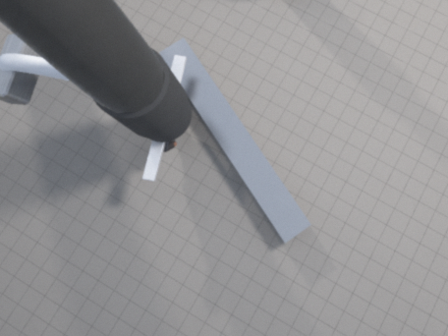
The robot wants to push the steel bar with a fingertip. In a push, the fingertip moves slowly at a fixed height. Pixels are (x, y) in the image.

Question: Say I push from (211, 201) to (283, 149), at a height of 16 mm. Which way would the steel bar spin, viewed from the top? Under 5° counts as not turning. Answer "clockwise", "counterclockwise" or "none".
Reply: counterclockwise
